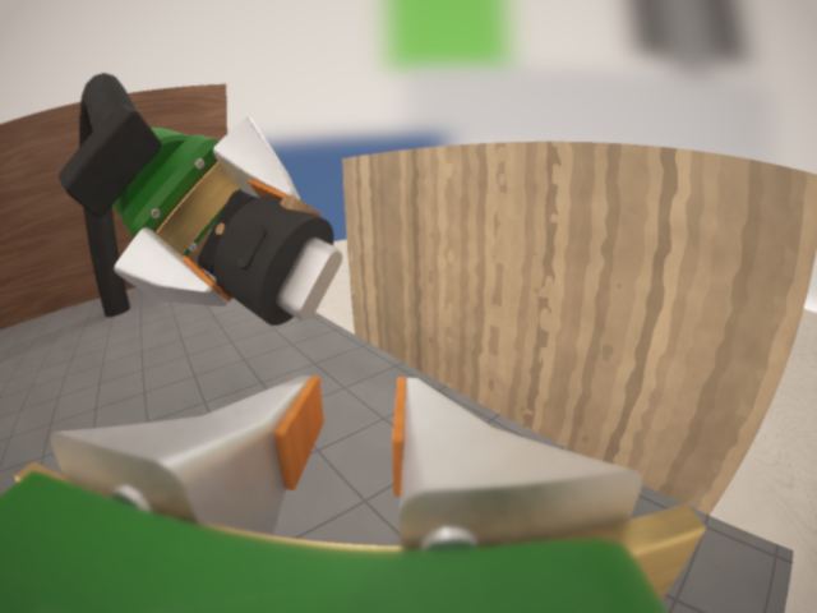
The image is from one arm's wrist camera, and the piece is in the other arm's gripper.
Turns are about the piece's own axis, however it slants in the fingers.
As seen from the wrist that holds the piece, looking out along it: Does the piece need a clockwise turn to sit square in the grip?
no
